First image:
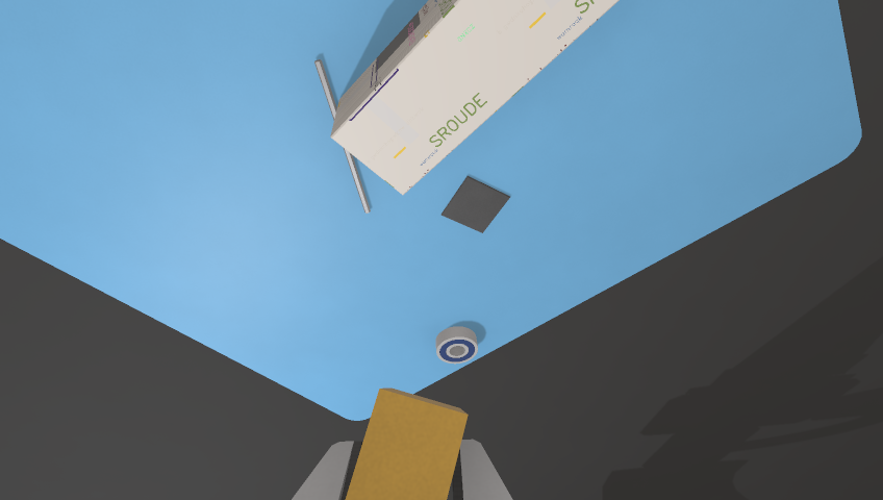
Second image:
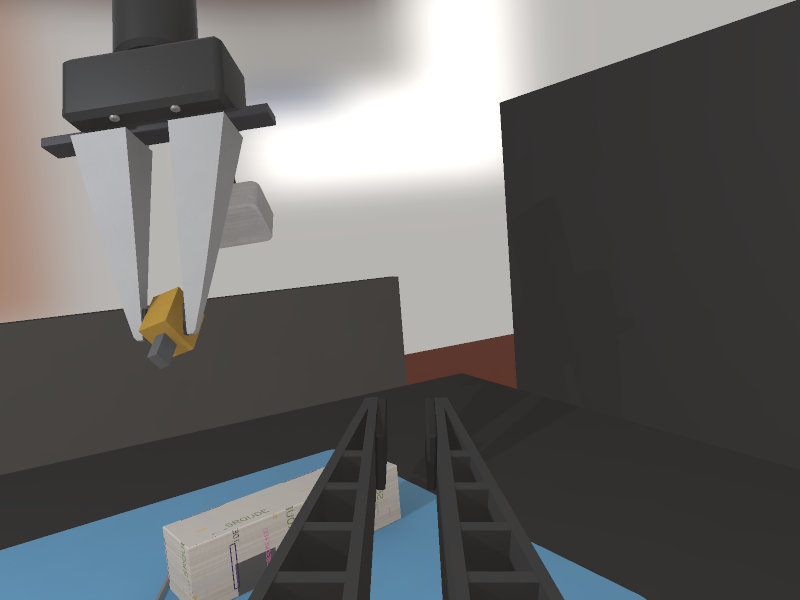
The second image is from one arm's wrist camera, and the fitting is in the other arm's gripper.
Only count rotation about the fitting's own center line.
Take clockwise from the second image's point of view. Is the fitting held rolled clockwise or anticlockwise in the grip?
anticlockwise

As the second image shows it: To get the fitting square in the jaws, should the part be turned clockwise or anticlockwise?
clockwise

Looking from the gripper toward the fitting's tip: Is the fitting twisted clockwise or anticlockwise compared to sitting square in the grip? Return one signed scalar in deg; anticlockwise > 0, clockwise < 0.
-17

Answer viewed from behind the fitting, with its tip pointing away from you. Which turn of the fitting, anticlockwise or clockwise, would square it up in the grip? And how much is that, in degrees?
17° anticlockwise
